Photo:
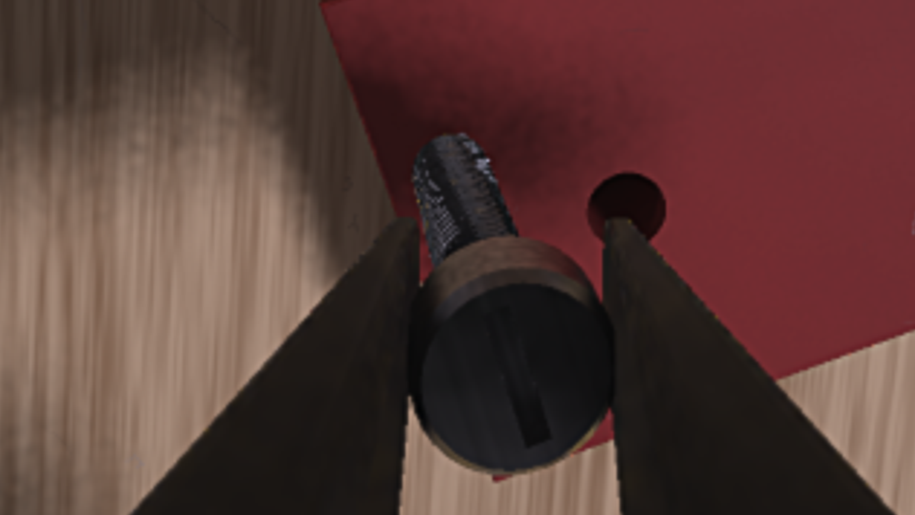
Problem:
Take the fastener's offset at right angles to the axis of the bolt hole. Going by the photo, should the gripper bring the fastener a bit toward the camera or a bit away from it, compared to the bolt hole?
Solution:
A bit away from the camera, 11.2 mm.

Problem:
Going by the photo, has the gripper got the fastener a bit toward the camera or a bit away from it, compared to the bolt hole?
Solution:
A bit toward the camera, 11.2 mm.

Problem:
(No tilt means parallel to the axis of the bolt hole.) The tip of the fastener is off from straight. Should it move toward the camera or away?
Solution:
toward

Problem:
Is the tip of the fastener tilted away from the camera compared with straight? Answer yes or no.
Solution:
yes

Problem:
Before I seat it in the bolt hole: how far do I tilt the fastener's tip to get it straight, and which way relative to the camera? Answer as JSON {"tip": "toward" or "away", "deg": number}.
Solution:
{"tip": "toward", "deg": 3}

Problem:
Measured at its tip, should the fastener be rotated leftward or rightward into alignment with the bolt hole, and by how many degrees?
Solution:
Rightward, 5°

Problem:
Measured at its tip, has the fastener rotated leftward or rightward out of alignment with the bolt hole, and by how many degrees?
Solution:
Leftward, 5°

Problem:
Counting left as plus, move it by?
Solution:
-17.1 mm

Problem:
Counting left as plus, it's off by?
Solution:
17.1 mm
